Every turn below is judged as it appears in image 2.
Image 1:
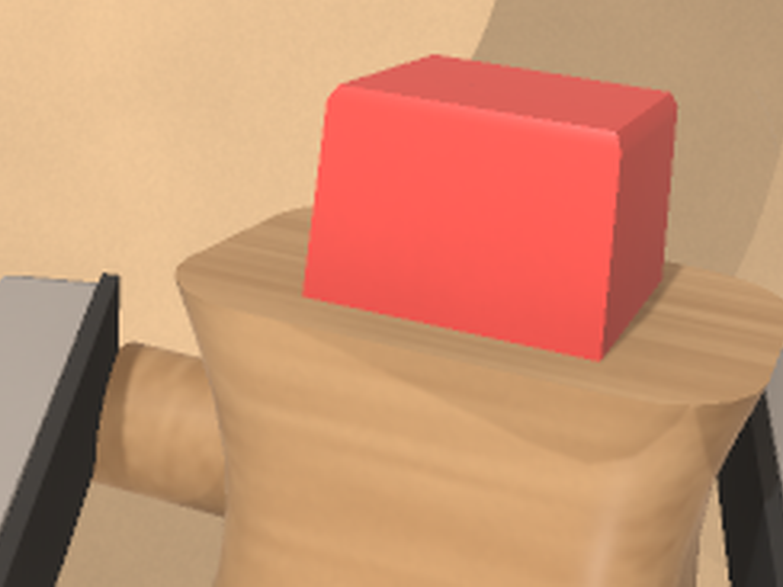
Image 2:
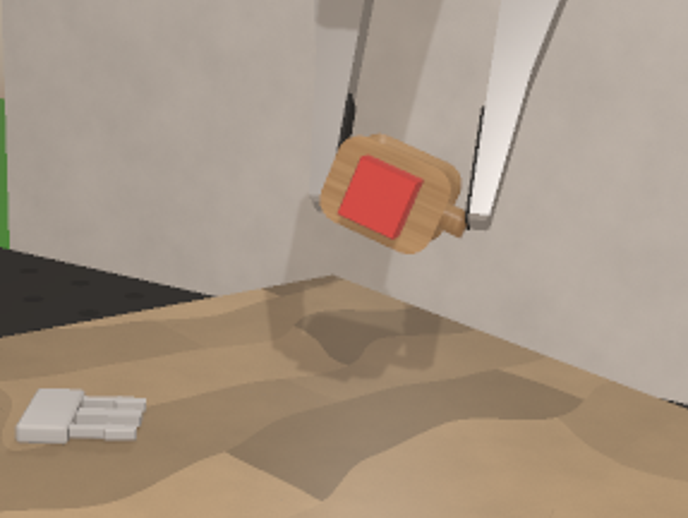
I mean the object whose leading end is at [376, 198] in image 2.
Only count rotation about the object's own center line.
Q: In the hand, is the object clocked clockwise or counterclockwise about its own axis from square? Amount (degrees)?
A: clockwise, 18°
